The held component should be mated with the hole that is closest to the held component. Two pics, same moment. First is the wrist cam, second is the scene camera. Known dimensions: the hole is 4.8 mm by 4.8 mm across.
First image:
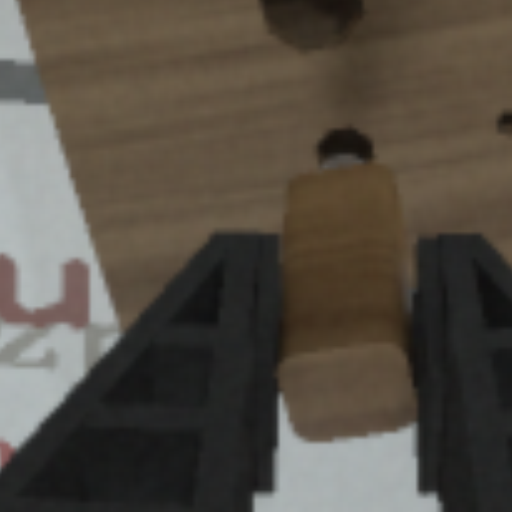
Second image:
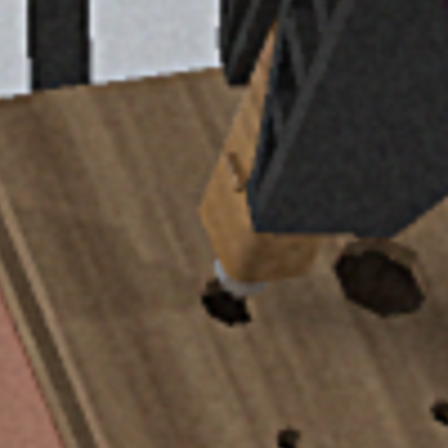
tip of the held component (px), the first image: (345, 172)
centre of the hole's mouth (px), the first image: (345, 153)
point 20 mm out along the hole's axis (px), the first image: (346, 288)
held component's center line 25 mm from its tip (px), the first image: (347, 354)
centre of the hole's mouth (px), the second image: (229, 301)
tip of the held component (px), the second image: (239, 278)
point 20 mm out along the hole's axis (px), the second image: (290, 156)
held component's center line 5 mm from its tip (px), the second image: (254, 243)
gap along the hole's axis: 3.2 mm
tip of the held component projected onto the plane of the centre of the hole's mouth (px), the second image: (229, 301)
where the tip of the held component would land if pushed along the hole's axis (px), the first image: (345, 153)
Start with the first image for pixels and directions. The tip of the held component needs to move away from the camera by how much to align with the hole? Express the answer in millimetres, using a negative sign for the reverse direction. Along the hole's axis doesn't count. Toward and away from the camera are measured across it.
0.0
